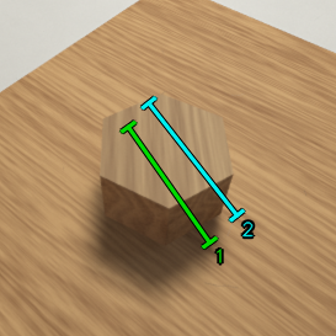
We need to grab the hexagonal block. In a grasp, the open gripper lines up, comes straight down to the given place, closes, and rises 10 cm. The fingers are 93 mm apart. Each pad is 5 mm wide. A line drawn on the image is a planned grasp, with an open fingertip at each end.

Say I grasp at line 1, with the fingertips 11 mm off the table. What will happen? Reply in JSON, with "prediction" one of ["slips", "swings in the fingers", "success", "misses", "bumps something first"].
{"prediction": "success"}
